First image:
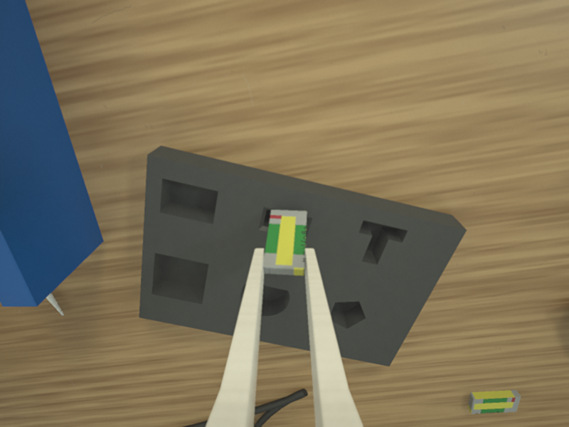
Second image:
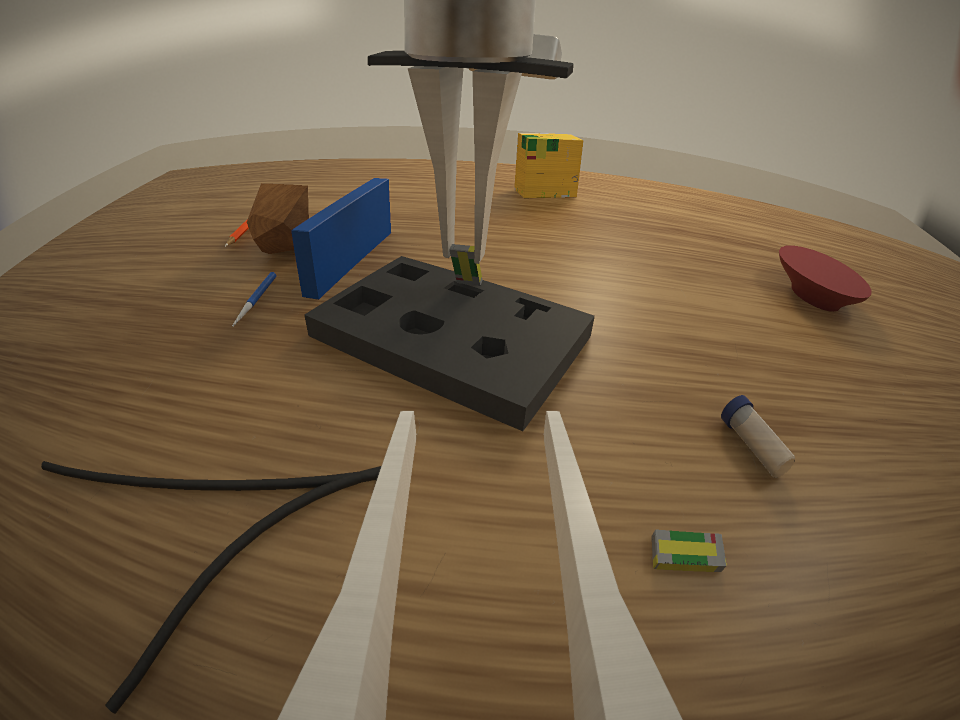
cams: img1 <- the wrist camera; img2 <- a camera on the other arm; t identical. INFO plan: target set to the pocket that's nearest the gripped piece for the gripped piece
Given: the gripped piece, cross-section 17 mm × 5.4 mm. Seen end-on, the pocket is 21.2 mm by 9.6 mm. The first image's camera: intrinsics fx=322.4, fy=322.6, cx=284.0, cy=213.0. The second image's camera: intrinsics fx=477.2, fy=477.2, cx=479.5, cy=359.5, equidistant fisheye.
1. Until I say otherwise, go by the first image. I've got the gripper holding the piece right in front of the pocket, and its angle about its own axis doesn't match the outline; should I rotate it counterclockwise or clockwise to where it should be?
Rotate it 14° clockwise.
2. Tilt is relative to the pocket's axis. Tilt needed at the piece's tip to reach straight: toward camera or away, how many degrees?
Away, 21°
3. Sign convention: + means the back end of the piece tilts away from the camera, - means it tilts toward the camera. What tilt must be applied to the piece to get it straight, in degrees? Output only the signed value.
-21
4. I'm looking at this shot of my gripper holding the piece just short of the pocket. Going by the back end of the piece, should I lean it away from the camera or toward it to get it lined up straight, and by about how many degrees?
Toward the camera, 21°
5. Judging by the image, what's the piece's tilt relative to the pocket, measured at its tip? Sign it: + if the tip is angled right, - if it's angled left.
2°
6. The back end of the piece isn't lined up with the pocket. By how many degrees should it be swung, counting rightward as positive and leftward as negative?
+2°
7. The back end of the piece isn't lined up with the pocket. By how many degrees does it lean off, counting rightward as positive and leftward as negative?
-2°
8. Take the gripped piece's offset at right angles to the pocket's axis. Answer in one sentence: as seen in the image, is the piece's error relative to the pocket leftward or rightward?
Its error is rightward.
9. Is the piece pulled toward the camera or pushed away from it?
pulled
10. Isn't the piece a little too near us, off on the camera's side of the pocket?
Yes
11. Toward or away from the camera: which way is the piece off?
Toward the camera
